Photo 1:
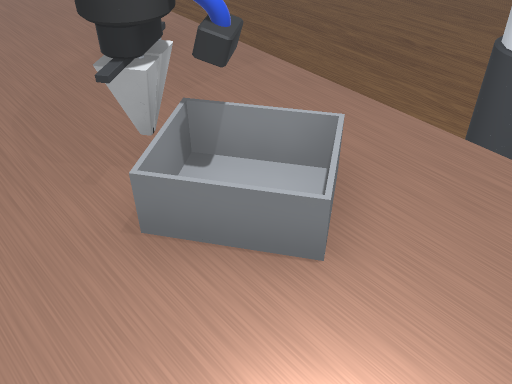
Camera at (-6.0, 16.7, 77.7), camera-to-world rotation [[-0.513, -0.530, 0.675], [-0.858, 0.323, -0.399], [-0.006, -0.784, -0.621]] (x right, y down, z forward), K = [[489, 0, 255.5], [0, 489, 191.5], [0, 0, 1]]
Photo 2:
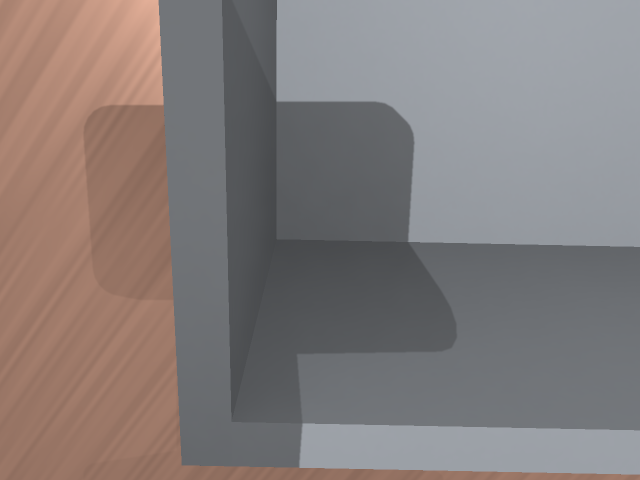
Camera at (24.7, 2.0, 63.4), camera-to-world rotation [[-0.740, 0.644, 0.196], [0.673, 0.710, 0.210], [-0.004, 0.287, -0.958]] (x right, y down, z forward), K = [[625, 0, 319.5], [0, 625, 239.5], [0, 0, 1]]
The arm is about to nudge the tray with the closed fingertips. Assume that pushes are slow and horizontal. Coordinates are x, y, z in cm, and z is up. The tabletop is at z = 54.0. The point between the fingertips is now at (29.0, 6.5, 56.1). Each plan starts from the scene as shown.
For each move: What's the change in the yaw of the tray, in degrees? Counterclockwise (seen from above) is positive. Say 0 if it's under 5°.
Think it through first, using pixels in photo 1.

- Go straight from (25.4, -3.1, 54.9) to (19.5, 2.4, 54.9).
Center of mass: (246, 178)
Path: (268, 133) to (246, 188)
The line of the push goes through the center of mass.
That leaves almost no lever to turn it.
Answer: 0

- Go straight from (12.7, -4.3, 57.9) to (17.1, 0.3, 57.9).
Center of mass: (246, 178)
Path: (381, 174) to (289, 163)
Looking along the push, its line passes 0.2 cm left of the center of mass.
That leaves almost no lever to turn it.
Answer: 0

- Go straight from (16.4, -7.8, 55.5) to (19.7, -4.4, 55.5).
Center of mass: (246, 178)
Path: (378, 161) to (318, 154)
Looking along the push, its line passes 4.9 cm right of the center of mass.
Pushing on the right turns it counterclockwise.
Answer: 10
